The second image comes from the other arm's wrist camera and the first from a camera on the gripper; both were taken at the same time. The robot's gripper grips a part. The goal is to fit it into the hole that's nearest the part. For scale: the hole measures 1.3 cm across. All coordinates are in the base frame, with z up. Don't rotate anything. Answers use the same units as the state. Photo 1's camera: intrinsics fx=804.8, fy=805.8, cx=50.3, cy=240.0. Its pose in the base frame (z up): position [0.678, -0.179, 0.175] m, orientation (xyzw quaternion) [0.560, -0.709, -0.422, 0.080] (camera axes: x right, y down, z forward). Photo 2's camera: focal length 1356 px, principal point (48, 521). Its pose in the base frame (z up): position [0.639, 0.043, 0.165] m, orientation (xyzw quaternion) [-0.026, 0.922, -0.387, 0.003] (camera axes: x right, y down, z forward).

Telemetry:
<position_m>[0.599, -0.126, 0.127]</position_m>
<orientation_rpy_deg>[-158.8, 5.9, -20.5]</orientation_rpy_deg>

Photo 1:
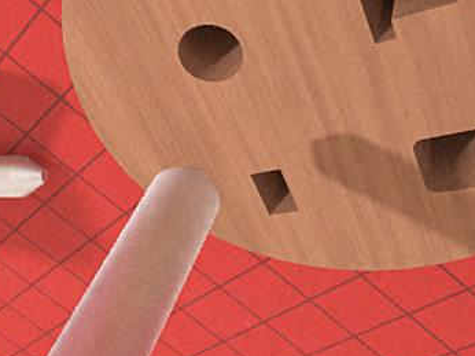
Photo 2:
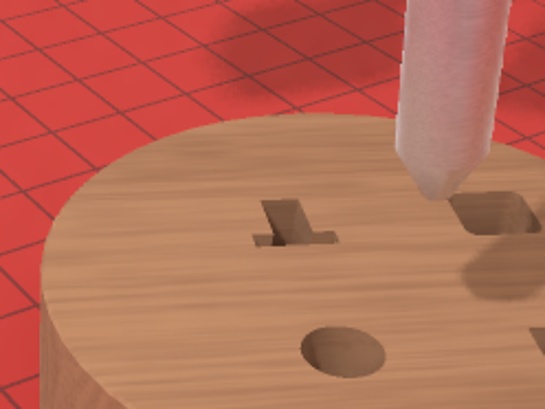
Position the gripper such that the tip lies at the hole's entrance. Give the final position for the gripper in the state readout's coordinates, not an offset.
[0.608, -0.124, 0.100]
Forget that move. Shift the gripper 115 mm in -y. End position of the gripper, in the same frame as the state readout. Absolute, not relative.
[0.599, -0.241, 0.127]
